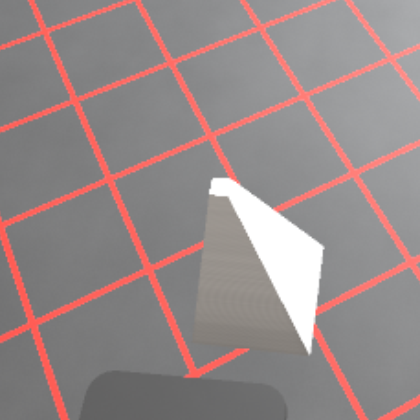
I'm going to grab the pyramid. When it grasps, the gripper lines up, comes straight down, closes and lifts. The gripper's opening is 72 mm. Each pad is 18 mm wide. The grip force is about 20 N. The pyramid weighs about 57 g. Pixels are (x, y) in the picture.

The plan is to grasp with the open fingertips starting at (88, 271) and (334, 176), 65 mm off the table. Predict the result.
It's held firmly, and lifts cleanly.
